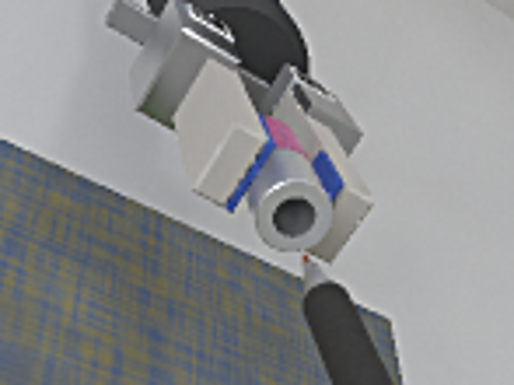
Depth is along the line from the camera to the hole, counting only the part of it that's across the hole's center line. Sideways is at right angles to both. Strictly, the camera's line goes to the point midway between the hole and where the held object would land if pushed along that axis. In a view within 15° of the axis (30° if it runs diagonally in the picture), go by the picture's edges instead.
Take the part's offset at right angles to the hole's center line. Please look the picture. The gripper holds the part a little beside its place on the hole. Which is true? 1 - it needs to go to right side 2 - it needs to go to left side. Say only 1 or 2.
1
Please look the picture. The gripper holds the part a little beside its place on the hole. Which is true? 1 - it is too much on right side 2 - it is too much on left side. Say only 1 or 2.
2
